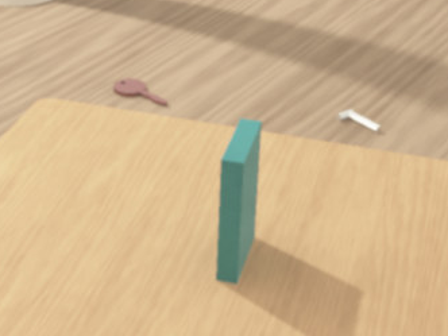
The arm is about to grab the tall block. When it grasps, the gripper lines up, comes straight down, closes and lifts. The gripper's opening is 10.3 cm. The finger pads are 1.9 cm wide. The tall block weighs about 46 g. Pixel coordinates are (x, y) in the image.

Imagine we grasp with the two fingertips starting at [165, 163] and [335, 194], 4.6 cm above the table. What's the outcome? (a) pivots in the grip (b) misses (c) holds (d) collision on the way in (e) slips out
c
